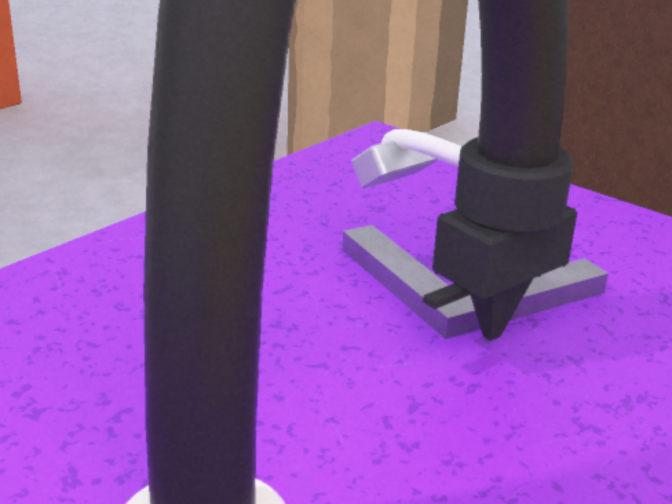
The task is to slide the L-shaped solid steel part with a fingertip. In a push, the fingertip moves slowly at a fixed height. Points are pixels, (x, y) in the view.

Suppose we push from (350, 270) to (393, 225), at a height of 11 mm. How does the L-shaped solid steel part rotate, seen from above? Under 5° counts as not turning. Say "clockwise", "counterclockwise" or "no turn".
clockwise
